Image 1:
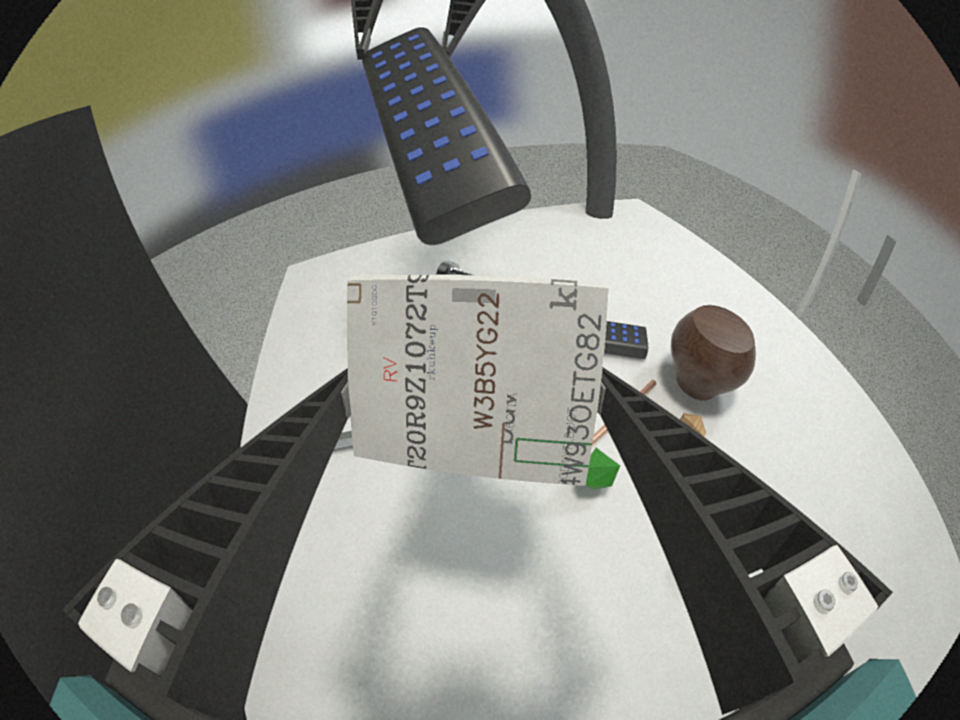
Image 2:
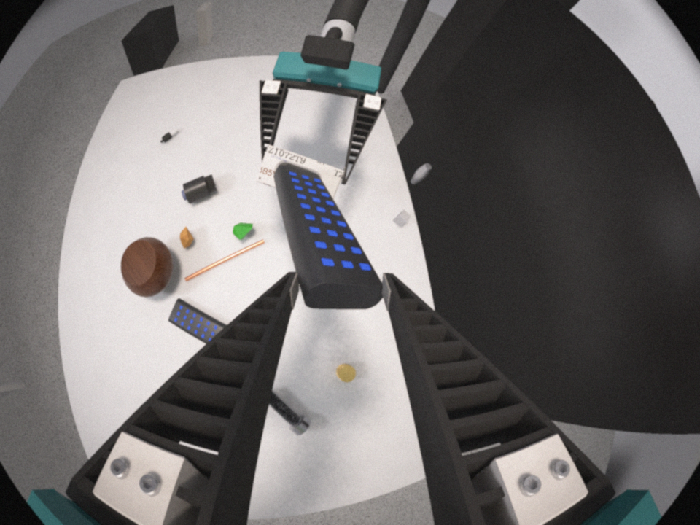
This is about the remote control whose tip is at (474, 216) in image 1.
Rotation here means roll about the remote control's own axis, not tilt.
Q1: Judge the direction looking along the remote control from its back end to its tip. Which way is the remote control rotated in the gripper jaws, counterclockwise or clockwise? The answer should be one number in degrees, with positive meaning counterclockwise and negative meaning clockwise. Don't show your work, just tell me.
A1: -25
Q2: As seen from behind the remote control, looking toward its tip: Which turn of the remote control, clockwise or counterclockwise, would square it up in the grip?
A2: Counterclockwise
